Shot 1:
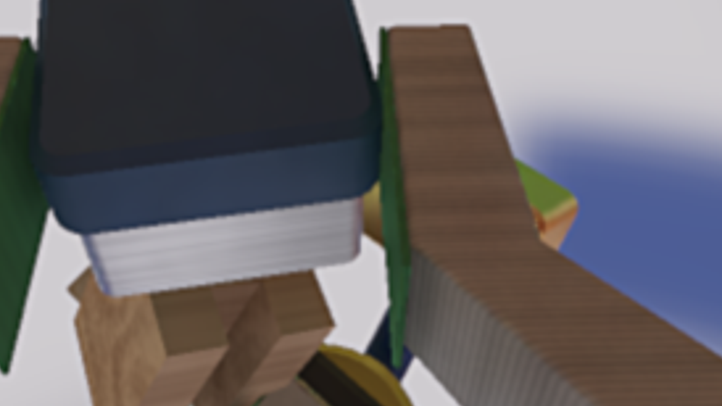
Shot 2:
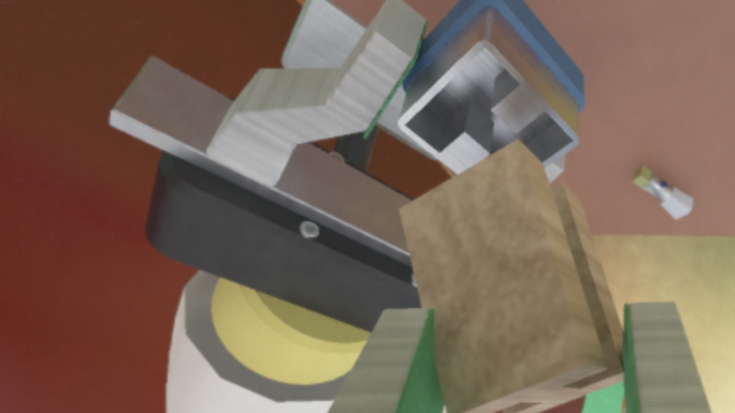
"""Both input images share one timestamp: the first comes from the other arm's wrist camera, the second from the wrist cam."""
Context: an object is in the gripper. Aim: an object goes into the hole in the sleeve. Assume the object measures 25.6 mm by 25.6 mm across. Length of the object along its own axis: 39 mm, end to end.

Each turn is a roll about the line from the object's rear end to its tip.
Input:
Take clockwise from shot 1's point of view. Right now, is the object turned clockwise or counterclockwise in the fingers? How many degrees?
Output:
Clockwise, 22 degrees
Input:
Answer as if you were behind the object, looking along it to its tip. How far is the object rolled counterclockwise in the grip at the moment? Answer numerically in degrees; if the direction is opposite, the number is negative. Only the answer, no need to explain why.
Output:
22
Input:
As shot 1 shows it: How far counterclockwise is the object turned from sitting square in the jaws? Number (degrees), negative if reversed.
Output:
-22
